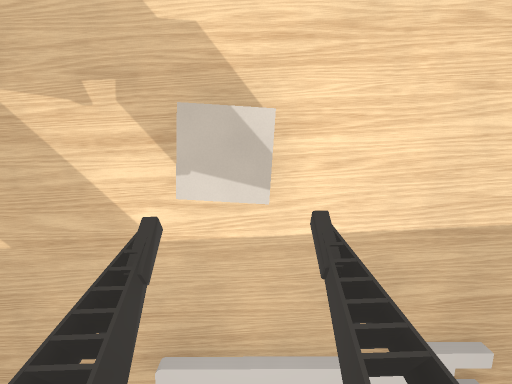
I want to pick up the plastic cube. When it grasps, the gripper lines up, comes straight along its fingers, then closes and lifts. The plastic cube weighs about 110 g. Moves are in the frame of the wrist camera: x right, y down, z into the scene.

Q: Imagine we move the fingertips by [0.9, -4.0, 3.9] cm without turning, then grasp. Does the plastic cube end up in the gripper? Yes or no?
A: No

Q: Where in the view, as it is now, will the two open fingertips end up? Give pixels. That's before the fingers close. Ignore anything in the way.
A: [197, 152] and [313, 148]

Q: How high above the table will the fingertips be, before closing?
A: 1.6 cm

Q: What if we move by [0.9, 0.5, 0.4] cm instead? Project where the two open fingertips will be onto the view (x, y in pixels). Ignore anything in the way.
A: [180, 232] and [327, 227]

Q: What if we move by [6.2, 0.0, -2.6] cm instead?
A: [295, 230] and [479, 223]

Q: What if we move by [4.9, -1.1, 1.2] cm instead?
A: [261, 200] and [399, 195]

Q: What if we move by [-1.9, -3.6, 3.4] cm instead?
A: [148, 158] and [269, 153]
